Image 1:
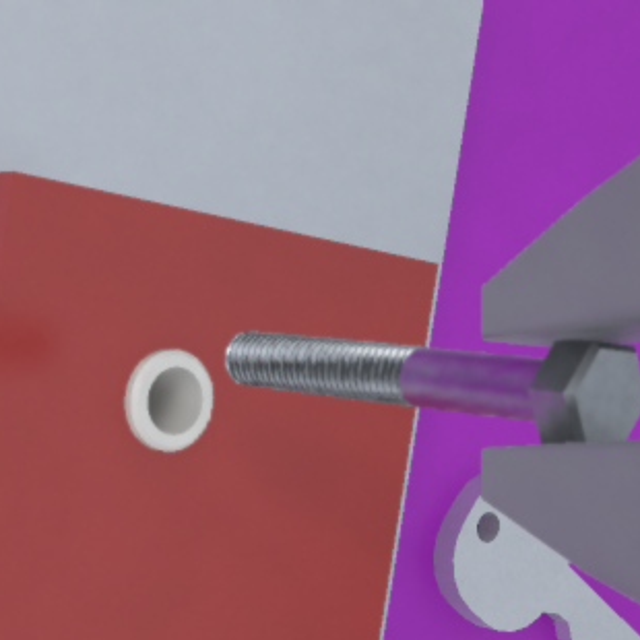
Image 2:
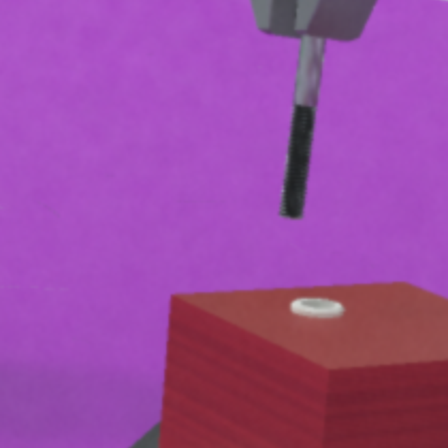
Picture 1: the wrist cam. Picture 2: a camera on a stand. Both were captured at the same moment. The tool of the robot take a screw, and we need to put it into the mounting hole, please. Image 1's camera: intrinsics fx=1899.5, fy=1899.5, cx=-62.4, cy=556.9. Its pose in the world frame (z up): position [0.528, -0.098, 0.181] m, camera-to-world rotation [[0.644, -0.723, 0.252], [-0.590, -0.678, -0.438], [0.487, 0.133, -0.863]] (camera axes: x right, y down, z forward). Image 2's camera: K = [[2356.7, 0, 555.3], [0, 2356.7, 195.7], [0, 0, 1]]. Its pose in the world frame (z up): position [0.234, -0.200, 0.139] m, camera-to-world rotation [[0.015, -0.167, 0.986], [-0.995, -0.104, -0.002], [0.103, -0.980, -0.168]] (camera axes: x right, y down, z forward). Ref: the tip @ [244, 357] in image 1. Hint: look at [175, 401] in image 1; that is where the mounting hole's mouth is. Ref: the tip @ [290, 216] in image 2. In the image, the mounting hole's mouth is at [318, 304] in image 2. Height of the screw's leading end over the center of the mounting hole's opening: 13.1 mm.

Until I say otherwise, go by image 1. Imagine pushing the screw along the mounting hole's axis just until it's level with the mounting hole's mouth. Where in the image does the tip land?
[140, 350]
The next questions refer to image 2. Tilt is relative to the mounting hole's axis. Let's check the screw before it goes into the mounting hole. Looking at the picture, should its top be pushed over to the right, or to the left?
Left
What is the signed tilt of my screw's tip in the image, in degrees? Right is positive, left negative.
-2°
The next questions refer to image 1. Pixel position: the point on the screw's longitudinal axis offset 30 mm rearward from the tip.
[574, 393]
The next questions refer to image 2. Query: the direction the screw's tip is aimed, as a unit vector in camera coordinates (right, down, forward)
[-0.14, 0.98, 0.17]
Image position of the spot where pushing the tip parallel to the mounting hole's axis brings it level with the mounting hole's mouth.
[283, 300]
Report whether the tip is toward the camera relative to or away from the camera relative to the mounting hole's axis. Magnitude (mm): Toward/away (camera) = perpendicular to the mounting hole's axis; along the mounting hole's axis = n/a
away, 0.7 mm
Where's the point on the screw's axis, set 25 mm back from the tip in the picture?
[311, 55]
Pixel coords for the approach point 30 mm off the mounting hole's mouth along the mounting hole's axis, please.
[335, 111]
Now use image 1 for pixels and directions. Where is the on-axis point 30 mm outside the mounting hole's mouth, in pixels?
[446, 429]
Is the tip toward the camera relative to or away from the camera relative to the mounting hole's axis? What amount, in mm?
toward, 3.9 mm
